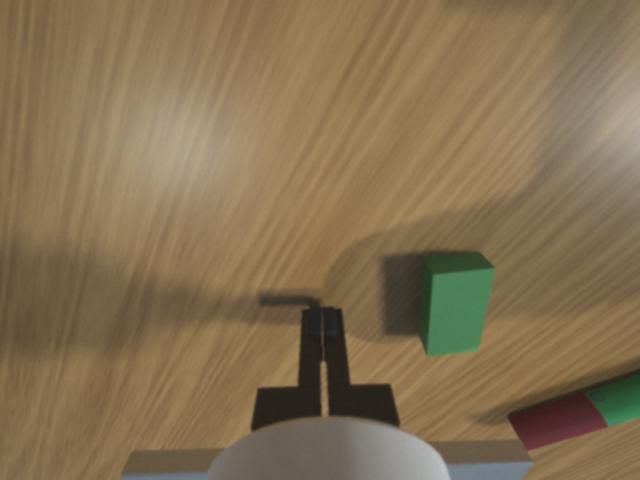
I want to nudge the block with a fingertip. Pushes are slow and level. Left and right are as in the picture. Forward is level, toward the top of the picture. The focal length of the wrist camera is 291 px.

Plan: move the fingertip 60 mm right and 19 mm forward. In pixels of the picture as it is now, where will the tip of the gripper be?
(476, 283)

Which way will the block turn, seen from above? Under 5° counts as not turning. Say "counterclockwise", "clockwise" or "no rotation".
clockwise

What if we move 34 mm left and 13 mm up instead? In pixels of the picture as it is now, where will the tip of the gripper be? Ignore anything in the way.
(231, 345)
